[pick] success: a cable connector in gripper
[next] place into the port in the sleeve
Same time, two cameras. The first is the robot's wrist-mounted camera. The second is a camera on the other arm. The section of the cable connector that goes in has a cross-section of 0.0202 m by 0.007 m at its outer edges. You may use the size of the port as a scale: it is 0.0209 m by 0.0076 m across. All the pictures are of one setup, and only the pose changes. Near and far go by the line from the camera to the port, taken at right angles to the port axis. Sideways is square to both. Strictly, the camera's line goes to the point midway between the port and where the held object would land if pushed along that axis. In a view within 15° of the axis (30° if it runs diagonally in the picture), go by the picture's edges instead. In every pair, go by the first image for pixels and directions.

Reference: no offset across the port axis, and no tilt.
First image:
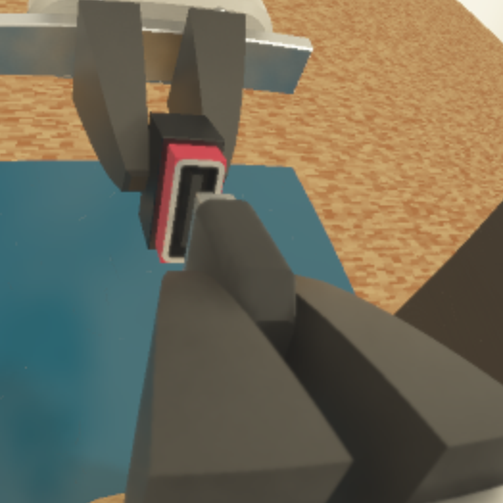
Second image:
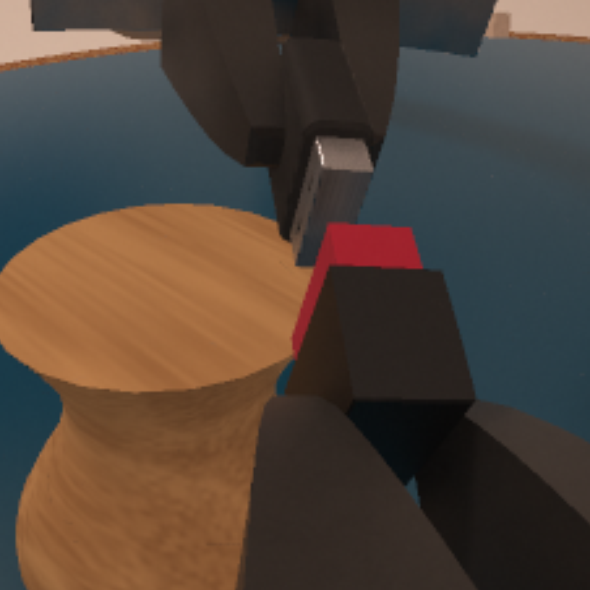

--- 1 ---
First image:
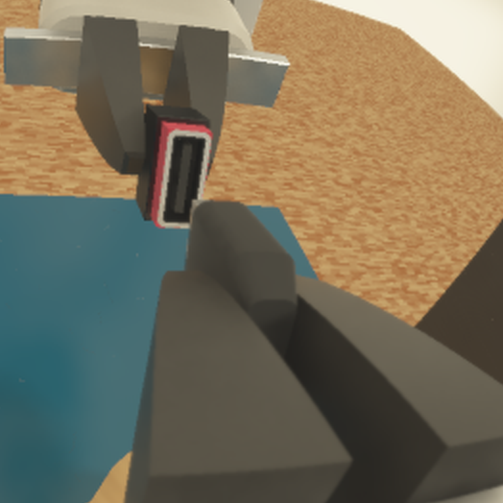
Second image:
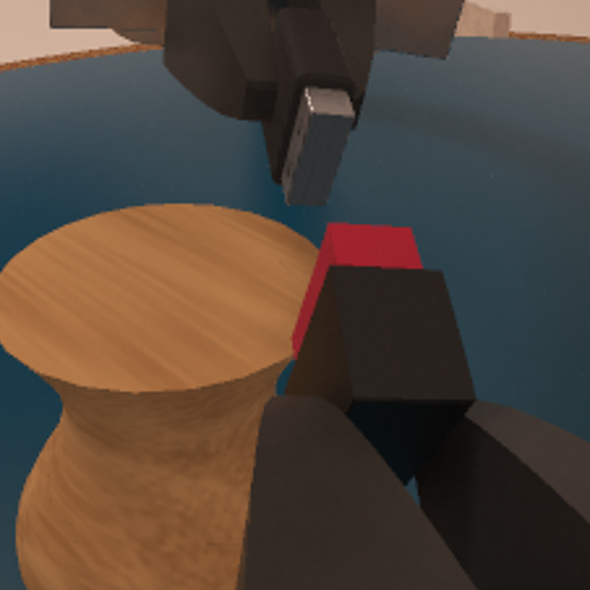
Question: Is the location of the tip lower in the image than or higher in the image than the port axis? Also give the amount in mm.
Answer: 4.6 mm lower
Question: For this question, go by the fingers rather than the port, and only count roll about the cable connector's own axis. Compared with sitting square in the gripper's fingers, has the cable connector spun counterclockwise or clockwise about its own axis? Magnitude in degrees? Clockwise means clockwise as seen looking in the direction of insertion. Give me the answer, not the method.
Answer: 0°
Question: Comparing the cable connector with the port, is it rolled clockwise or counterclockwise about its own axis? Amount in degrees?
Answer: 2° counterclockwise
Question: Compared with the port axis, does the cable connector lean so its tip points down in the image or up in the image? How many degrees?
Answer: 0°
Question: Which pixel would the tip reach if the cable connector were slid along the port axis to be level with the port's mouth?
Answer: (172,199)

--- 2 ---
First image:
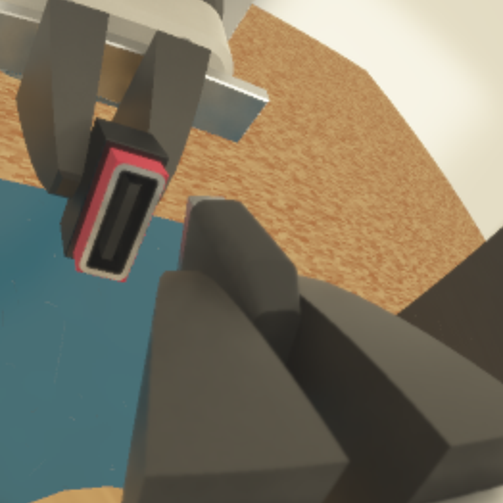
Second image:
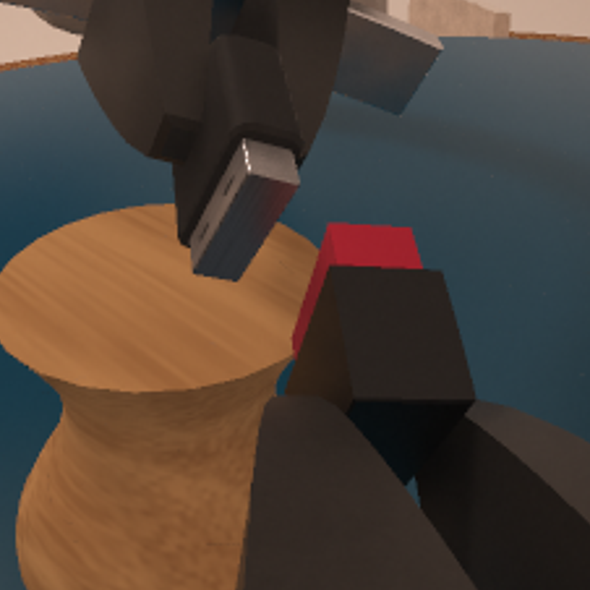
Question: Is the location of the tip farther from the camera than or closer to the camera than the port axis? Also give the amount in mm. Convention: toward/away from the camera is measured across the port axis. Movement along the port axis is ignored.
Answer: 7.5 mm farther
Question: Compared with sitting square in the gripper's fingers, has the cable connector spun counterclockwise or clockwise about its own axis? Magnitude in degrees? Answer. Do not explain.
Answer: 0°
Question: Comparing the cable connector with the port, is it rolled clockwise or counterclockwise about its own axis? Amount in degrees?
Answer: 15° counterclockwise
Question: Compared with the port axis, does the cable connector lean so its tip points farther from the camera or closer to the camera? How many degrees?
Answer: 1° closer
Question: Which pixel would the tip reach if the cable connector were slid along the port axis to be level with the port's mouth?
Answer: (188,231)

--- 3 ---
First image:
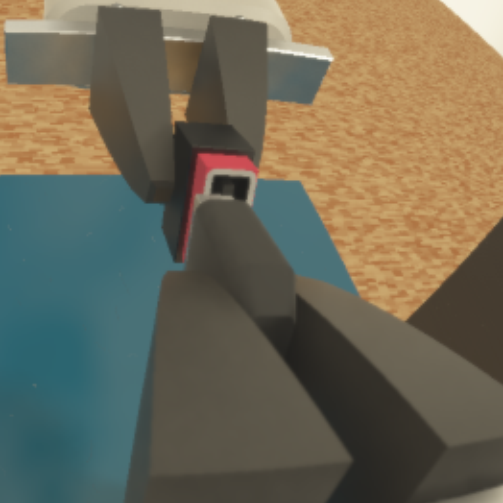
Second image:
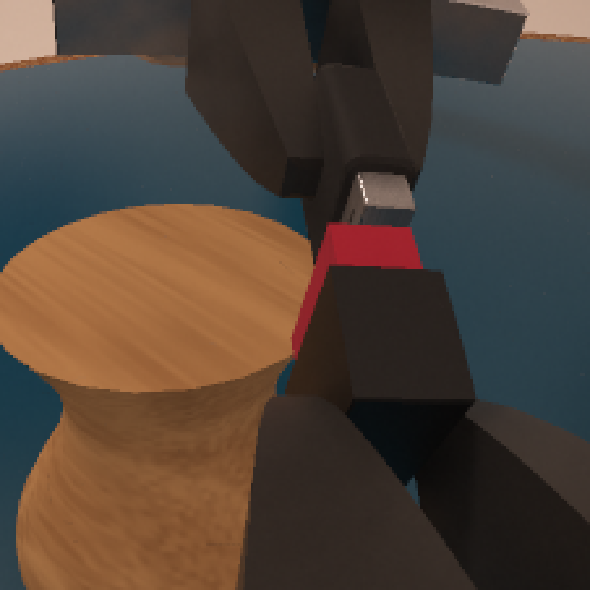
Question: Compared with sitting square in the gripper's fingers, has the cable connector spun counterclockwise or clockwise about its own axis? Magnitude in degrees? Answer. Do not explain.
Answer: 0°
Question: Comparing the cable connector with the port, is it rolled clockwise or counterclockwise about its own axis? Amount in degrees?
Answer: 0°
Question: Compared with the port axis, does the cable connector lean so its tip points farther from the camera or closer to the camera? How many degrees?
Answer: 0°
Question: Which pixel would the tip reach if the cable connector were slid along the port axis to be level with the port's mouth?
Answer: (197,229)

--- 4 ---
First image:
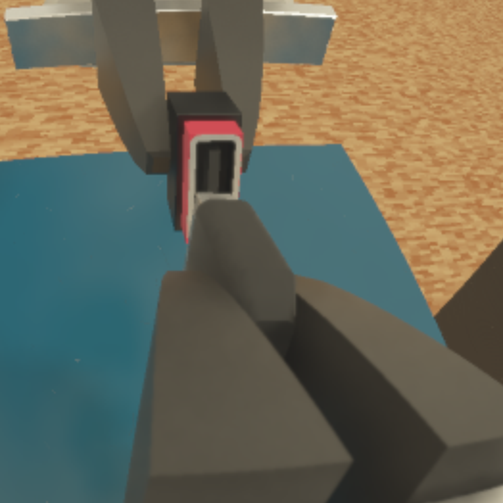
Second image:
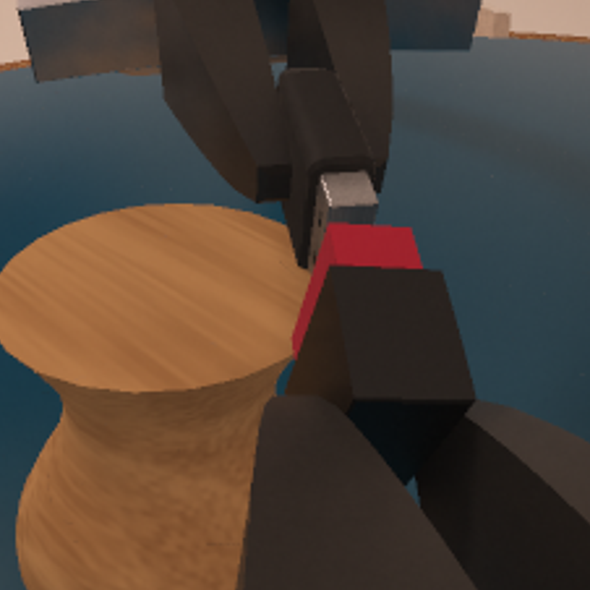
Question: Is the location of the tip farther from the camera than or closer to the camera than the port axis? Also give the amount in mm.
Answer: 4.0 mm farther
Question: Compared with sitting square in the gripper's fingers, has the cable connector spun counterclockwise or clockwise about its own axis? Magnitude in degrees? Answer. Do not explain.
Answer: 0°
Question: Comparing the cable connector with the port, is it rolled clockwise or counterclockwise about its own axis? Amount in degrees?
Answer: 6° clockwise
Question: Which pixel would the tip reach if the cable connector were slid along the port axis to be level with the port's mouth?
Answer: (197,215)

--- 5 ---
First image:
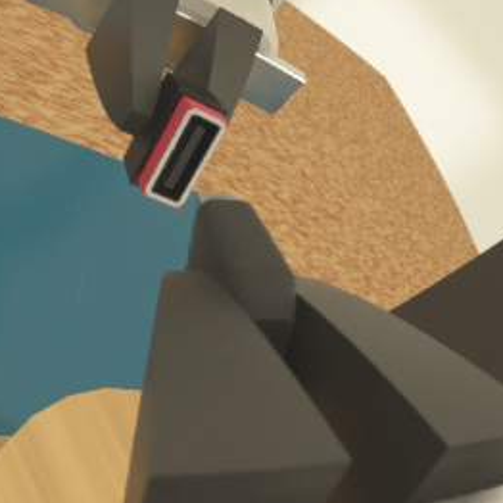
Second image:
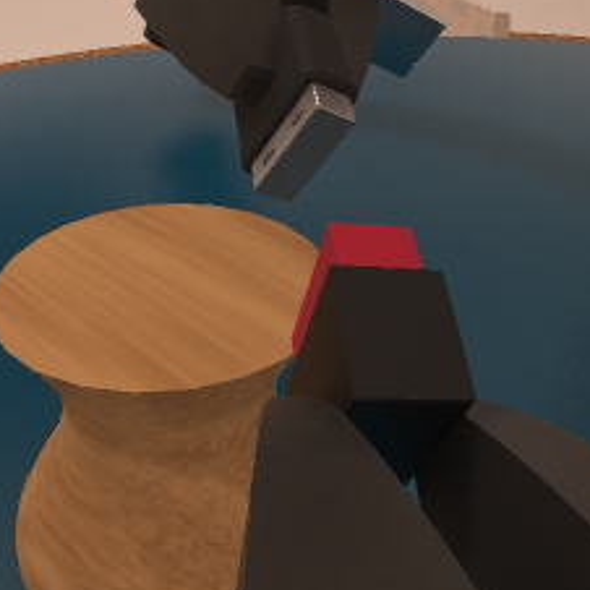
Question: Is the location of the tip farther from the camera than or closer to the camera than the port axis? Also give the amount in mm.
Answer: 3.1 mm farther
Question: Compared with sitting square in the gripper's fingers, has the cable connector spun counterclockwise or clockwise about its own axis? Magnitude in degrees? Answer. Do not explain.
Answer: 0°
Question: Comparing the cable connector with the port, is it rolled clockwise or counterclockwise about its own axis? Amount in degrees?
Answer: 21° counterclockwise
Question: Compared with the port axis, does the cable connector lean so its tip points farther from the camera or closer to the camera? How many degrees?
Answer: 1° farther
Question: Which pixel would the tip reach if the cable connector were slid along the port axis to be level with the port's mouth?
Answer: (177,177)
